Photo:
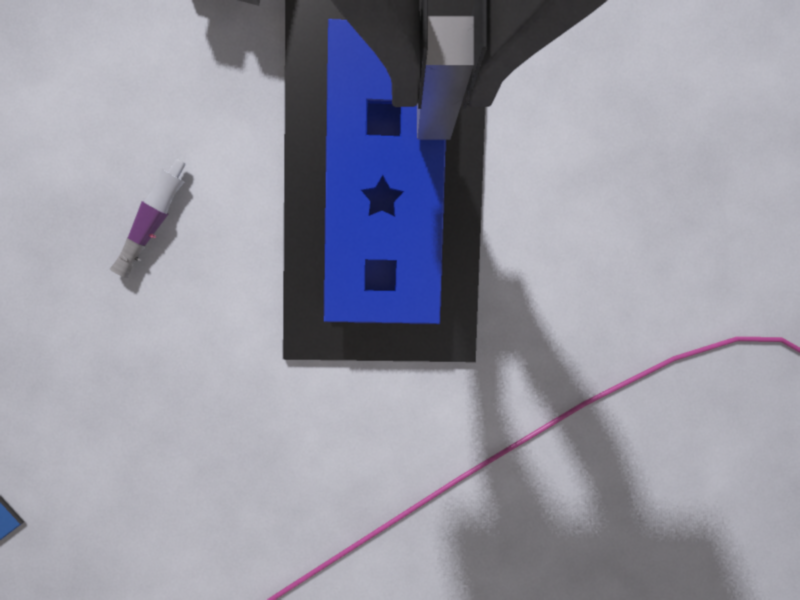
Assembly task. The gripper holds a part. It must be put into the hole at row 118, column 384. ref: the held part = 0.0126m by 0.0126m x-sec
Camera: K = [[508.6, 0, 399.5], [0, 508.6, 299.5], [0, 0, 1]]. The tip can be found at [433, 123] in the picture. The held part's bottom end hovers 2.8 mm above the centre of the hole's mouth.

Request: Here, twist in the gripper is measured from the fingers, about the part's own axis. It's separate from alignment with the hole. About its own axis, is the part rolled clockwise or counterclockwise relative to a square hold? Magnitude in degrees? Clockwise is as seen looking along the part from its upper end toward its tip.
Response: 0°

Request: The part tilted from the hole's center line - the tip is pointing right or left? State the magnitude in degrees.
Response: right, 4°

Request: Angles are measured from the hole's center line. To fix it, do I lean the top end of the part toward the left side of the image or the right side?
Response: Right side

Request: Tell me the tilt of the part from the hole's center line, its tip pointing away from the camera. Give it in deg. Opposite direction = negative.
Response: -4

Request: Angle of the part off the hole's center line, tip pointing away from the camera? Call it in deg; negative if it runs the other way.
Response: -4

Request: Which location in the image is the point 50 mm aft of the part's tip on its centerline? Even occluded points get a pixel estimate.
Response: [445, 61]

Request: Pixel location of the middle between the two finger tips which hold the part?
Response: [441, 79]

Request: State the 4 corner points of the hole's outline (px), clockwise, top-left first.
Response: [367, 99], [401, 101], [400, 136], [366, 134]

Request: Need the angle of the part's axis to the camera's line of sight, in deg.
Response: 19°

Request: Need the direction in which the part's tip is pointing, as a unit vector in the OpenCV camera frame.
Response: [0.00, 0.00, 1.00]

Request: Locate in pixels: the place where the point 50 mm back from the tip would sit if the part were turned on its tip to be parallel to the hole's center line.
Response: [455, 76]

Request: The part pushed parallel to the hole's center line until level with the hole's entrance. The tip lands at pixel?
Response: [432, 125]
